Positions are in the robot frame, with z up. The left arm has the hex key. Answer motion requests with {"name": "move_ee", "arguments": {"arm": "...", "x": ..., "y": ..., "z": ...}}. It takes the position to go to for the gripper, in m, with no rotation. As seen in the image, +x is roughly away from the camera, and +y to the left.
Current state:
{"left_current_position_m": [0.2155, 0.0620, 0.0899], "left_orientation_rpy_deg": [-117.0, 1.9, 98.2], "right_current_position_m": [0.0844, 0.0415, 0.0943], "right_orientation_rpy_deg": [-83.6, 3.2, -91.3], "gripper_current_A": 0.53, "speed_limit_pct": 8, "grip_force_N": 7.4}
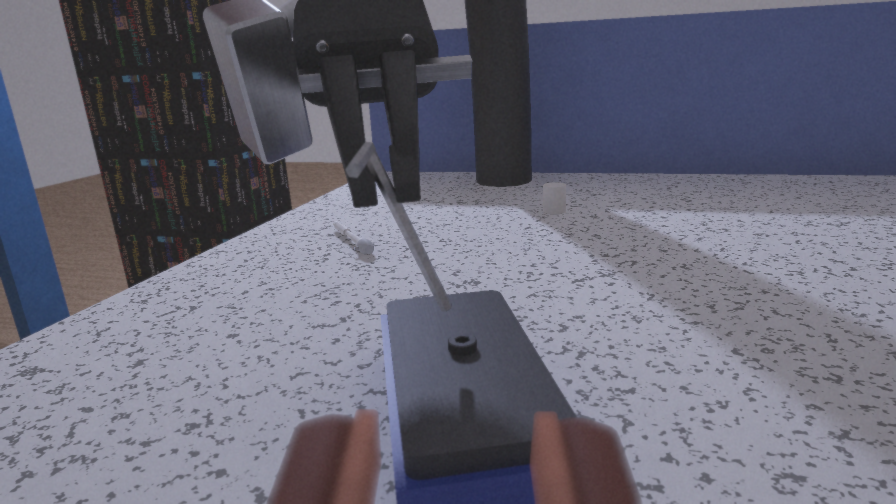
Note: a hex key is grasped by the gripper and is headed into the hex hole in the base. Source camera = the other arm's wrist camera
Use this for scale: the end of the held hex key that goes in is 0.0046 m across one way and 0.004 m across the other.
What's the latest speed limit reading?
8%
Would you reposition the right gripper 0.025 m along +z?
{"name": "move_ee", "arguments": {"arm": "right", "x": 0.0844, "y": 0.0415, "z": 0.1193}}
